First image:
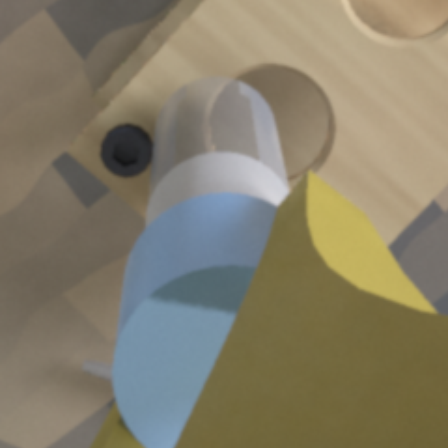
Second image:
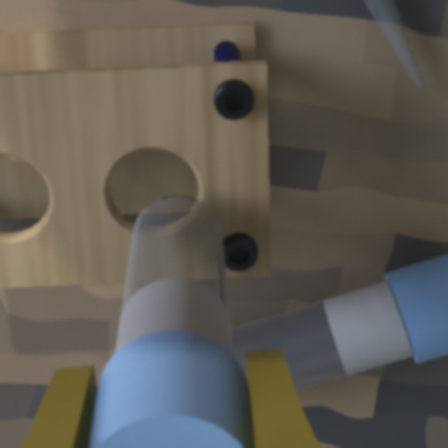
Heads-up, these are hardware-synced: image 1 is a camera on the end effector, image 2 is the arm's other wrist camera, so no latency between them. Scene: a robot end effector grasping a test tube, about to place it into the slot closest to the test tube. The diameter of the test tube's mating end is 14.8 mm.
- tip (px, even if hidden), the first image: (215, 132)
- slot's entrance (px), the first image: (269, 128)
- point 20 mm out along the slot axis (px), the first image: (273, 182)
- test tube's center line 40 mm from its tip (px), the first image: (224, 283)
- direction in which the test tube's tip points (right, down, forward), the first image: [-0.04, -0.19, 0.98]
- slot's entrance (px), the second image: (153, 192)
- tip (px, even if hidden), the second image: (177, 234)
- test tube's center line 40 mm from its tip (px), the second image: (173, 395)
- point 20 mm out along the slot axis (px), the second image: (148, 257)
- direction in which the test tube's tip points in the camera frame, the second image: [-0.01, -0.21, 0.98]
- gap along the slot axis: 4.4 mm
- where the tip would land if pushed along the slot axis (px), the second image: (178, 220)
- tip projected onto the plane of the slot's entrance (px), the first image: (216, 121)

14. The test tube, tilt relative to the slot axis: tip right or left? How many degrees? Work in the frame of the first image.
left, 2°

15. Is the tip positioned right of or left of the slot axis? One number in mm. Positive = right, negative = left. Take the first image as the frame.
-6.7

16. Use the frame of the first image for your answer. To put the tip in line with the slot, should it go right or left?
right

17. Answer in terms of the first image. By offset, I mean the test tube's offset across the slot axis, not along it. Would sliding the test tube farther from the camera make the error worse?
No

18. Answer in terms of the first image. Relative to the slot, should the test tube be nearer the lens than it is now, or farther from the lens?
Farther

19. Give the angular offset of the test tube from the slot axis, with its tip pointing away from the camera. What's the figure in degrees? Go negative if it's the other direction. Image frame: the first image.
-2

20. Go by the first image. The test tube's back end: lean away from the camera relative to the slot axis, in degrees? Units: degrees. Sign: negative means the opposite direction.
2

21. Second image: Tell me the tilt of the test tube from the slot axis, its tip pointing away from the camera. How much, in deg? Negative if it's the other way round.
3

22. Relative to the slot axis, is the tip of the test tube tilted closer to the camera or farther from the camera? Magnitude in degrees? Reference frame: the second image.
farther, 3°
